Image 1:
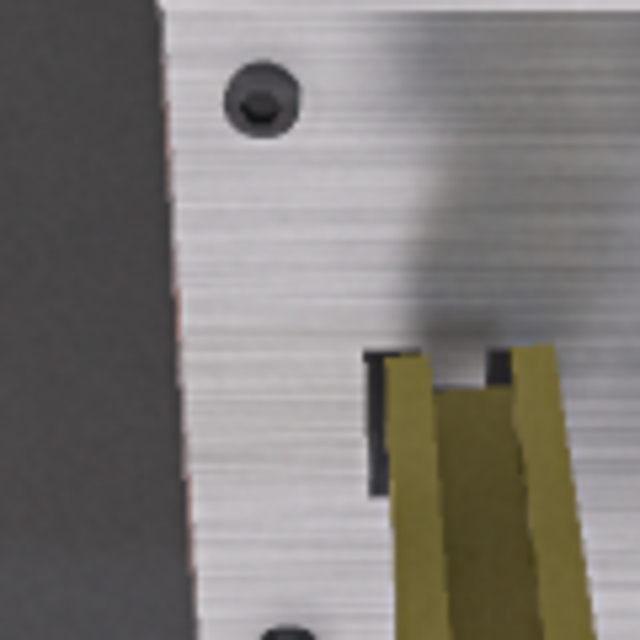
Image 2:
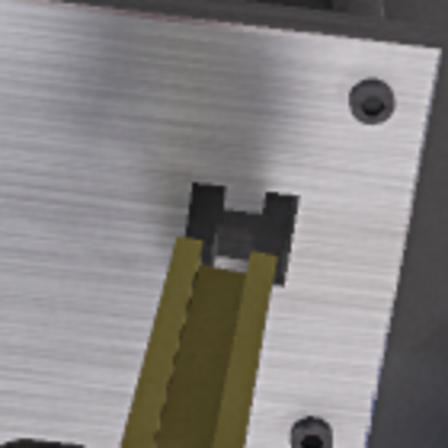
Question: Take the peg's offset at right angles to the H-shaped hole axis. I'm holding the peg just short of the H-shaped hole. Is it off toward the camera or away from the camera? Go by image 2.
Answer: It's off away from the camera.

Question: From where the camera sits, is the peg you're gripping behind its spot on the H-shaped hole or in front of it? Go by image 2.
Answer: Behind

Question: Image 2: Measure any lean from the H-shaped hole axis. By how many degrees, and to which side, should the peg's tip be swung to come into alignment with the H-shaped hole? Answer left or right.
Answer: 7 degrees, left

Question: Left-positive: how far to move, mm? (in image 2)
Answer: -2 mm

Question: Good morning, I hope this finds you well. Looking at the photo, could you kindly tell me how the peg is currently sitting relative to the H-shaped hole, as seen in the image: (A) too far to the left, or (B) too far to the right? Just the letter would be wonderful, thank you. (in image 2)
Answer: A

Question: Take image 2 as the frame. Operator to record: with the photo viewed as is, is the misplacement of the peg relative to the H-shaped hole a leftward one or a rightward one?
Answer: Leftward
